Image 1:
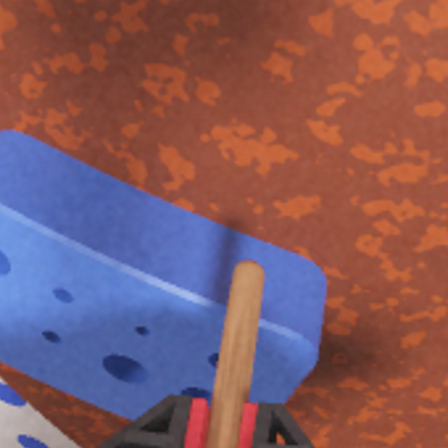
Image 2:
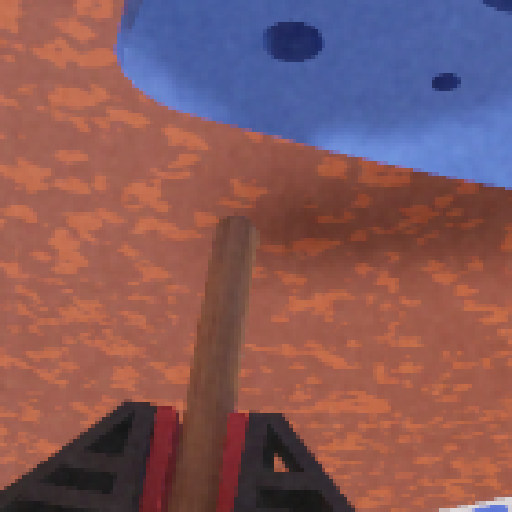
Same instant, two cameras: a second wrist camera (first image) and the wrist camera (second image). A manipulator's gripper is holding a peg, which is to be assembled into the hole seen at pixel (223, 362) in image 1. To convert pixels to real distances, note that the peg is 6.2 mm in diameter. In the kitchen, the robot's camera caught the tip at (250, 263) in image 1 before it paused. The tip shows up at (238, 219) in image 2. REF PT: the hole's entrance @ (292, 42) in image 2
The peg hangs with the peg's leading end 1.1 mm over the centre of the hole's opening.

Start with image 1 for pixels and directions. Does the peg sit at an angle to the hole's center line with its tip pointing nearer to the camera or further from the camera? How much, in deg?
Nearer, 5 degrees
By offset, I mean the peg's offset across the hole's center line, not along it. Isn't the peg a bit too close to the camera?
Yes
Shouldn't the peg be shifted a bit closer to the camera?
No
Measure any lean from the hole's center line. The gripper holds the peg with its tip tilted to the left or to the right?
The tip is tilted to the left.
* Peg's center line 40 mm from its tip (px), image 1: (224, 442)
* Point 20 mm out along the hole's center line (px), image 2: (287, 182)
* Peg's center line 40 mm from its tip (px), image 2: (201, 468)
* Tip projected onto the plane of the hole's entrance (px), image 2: (239, 213)
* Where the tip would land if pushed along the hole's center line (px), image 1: (251, 259)
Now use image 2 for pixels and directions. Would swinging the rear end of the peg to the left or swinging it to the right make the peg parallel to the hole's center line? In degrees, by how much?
Right, 4 degrees
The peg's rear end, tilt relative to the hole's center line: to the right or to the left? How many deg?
Left, 4 degrees
